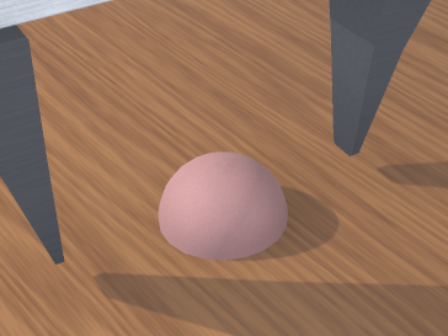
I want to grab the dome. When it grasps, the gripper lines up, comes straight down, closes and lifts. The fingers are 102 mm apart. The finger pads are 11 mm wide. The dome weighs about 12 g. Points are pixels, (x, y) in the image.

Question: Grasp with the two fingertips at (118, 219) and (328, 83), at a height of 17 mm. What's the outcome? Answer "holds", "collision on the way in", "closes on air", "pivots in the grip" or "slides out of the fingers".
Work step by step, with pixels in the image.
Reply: Way in: clear.
The fingers overlap it by 4 mm from their tips.
They meet a corner or a slope.
That's too steep for friction to hold.
Answer: slides out of the fingers
